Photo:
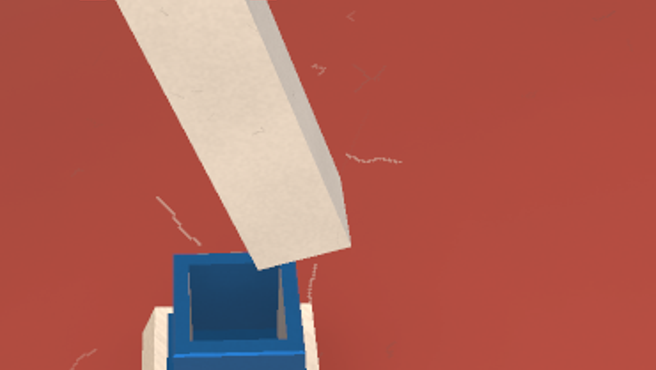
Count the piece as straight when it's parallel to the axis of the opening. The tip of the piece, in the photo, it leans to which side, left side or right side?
right

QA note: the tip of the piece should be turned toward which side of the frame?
Left

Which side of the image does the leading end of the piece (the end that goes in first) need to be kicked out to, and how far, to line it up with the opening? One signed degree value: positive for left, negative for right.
20°

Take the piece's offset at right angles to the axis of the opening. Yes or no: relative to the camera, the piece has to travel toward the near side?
Yes

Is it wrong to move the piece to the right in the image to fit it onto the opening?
Yes

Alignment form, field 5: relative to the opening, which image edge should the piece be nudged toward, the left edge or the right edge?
Left edge

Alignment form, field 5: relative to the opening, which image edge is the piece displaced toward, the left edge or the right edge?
Right edge
